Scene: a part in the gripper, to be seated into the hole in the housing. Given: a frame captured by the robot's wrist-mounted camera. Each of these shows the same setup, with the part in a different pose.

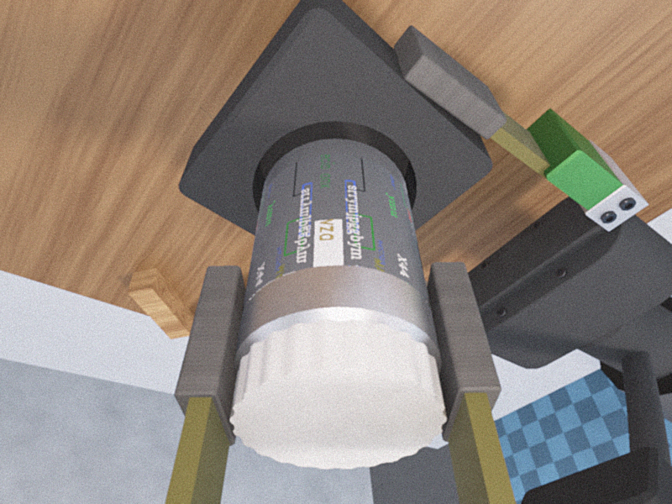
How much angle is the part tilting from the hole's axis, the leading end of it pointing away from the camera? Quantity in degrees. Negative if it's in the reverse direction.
0
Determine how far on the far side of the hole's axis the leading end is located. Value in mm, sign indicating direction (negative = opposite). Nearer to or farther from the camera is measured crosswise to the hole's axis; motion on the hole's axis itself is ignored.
0
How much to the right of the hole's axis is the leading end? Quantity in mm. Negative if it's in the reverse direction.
0
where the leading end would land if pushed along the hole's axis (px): (334,195)

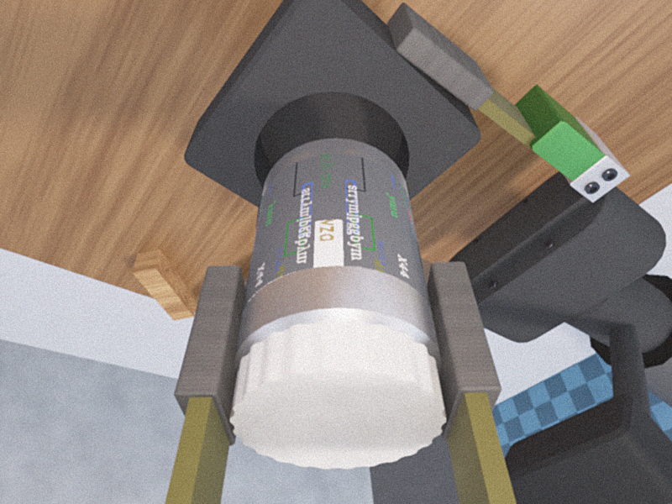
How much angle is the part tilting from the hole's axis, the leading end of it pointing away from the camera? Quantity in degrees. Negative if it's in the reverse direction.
0
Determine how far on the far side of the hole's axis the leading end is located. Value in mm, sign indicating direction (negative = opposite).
2
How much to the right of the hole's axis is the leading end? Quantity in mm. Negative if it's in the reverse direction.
1
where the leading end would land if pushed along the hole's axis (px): (334,170)

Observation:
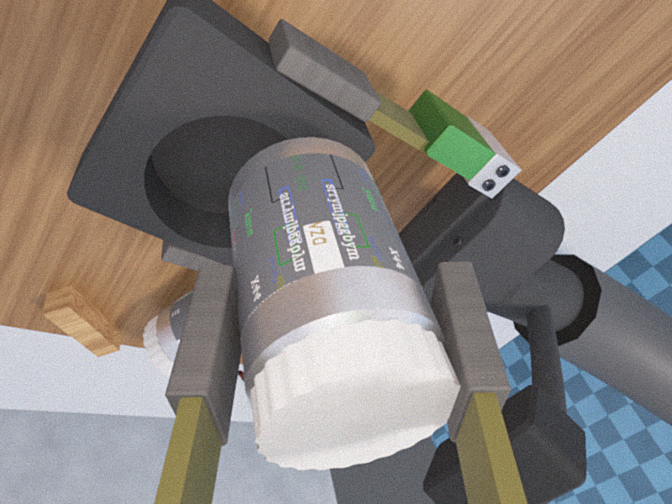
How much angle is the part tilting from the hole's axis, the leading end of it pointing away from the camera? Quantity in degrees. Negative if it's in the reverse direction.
-2
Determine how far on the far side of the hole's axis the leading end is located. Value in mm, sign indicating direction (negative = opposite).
-3
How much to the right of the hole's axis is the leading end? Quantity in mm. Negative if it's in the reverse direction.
26
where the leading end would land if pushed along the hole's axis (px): (297,177)

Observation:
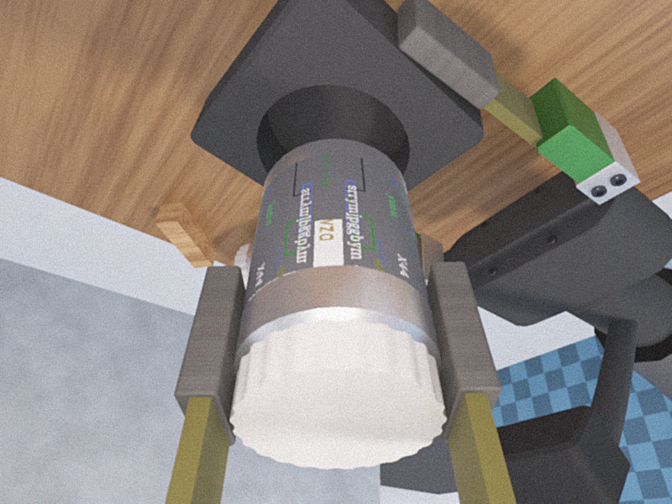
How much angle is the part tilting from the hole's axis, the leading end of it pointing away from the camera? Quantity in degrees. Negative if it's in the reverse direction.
8
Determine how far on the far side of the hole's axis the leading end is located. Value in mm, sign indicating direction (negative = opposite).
1
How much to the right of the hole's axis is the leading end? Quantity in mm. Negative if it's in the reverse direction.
3
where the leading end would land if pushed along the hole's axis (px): (340,157)

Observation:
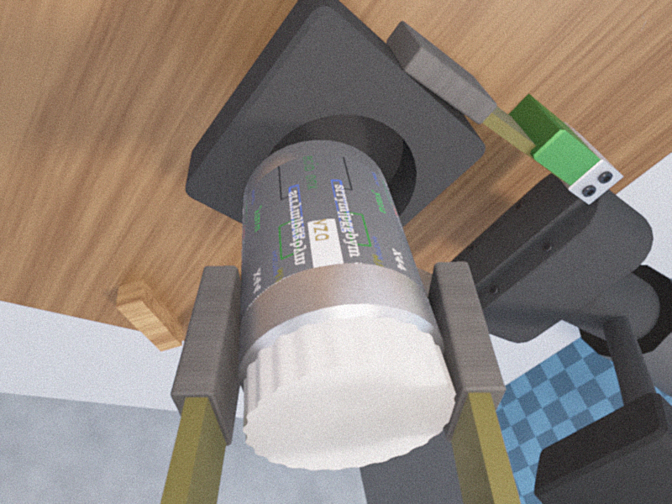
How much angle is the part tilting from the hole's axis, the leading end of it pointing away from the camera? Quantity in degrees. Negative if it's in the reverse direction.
0
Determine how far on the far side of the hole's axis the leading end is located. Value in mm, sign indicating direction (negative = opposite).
-2
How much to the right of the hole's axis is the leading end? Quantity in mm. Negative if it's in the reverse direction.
-9
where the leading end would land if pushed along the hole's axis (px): (313,187)

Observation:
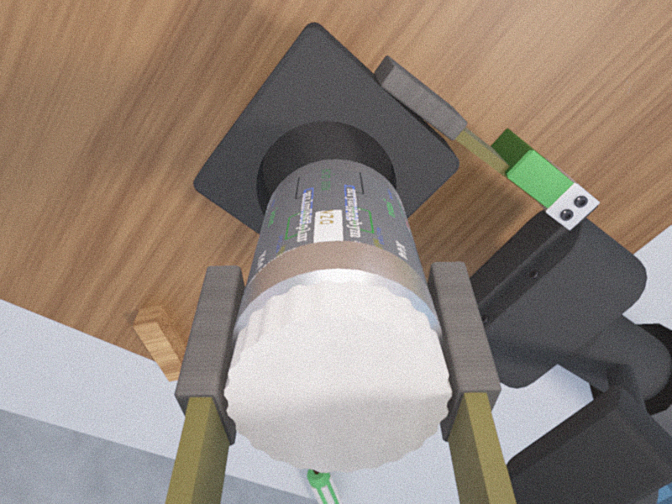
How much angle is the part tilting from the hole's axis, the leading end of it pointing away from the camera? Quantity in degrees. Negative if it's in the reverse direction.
0
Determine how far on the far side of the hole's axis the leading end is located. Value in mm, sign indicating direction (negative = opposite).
1
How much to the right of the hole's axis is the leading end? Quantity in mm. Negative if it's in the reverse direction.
4
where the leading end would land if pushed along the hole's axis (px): (334,193)

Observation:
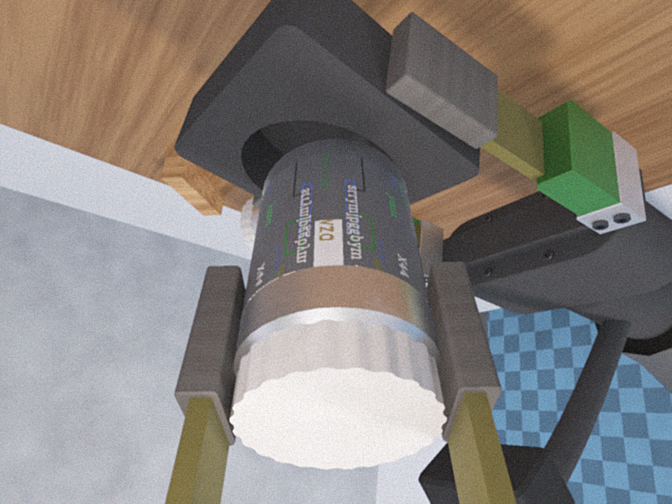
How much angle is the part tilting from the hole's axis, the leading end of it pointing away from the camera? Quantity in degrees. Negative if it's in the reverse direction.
22
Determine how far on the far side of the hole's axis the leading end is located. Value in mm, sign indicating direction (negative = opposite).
-2
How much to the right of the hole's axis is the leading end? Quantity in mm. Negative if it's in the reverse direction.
7
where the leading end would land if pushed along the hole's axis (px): (339,176)

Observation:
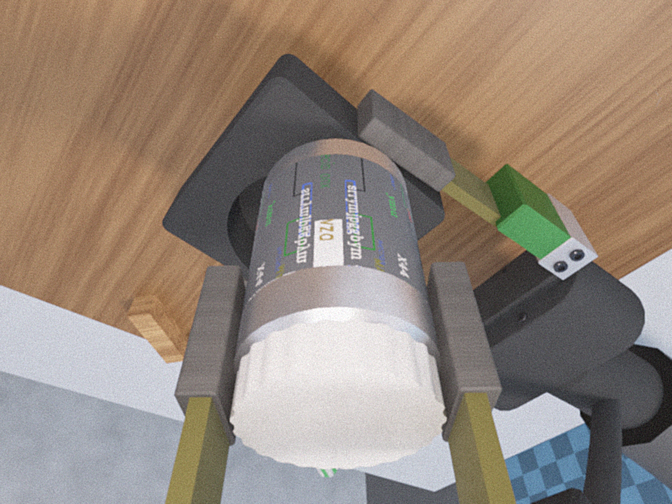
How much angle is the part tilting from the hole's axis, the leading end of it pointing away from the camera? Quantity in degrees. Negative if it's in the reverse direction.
-4
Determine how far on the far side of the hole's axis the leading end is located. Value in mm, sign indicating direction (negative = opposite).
-24
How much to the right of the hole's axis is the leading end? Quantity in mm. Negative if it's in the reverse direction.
11
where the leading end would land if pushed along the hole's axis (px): (335,191)
